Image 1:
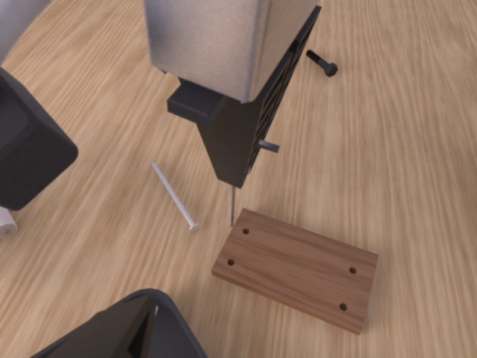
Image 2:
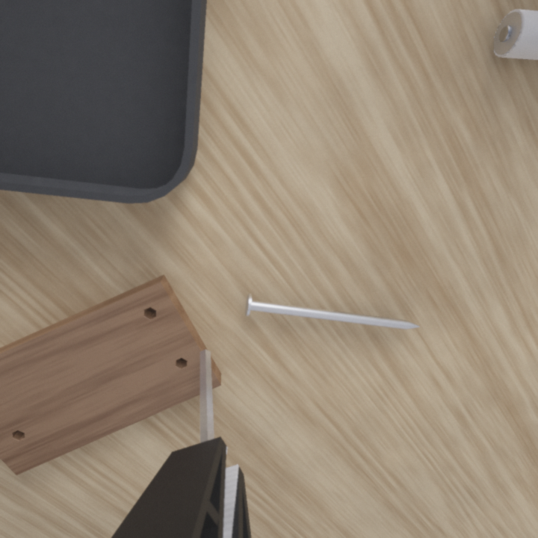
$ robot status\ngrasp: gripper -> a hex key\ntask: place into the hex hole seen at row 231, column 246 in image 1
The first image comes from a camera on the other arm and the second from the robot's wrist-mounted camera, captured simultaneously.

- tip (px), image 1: (230, 225)
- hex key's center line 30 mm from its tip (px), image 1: (231, 195)
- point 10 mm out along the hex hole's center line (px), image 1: (245, 223)
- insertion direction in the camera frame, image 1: [0.03, 0.63, 0.78]
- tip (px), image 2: (205, 353)
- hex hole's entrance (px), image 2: (181, 363)
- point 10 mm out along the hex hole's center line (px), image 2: (178, 377)
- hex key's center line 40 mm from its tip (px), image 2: (206, 436)
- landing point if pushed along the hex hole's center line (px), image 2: (205, 350)
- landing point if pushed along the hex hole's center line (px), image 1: (230, 226)

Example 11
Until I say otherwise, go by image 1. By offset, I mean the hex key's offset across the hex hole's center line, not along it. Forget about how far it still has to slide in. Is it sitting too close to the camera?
No

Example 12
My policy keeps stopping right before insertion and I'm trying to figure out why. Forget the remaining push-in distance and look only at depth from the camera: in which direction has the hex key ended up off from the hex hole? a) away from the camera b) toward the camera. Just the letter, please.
a

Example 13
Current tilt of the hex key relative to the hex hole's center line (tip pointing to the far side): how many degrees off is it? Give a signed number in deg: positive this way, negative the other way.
-8

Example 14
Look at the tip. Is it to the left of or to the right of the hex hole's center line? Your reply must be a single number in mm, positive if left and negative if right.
11.0

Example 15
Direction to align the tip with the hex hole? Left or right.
right
